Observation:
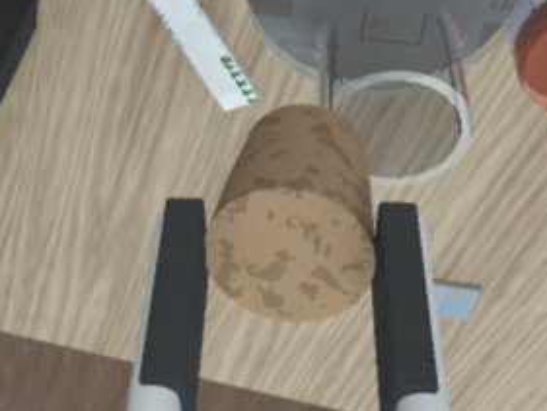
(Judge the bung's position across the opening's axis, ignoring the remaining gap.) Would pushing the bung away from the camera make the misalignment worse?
No

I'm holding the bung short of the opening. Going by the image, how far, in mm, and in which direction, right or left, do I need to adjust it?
18.2 mm, right

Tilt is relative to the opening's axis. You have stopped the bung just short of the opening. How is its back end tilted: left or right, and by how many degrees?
Left, 3°

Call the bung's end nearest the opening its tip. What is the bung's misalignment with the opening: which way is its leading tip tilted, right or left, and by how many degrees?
Right, 3 degrees

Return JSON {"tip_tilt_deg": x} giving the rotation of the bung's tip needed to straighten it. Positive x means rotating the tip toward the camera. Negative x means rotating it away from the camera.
{"tip_tilt_deg": 10}
